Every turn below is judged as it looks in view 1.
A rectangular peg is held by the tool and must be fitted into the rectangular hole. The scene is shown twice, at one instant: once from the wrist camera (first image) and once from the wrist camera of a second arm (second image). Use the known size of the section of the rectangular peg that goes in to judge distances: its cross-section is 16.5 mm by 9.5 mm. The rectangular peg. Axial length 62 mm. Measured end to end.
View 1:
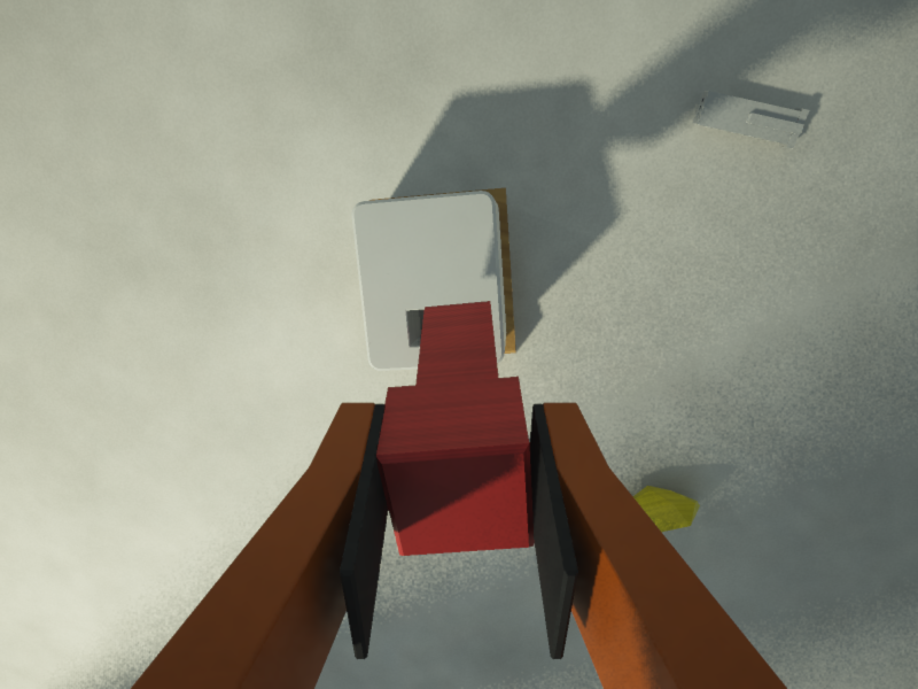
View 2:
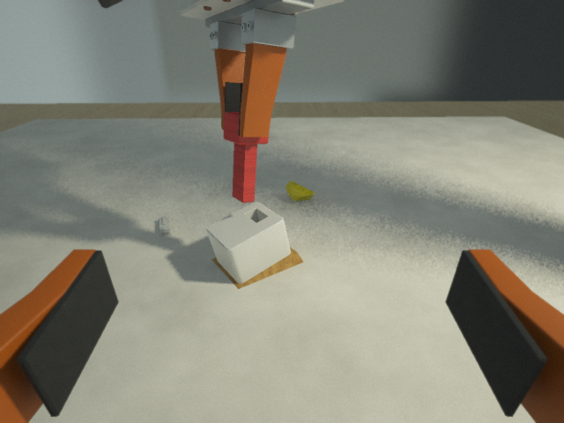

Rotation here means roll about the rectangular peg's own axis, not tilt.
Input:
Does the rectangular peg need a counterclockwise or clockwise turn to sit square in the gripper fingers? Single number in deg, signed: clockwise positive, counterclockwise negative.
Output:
6
